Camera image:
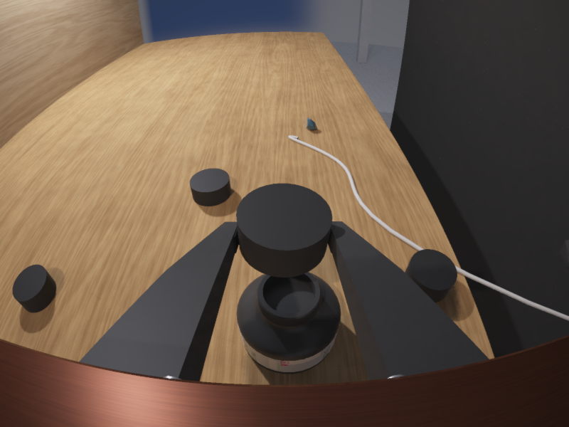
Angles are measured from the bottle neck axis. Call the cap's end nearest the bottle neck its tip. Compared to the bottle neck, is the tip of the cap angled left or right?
Left.
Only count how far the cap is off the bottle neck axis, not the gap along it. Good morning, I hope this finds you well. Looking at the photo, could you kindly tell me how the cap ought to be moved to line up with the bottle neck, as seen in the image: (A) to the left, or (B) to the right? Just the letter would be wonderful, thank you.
B
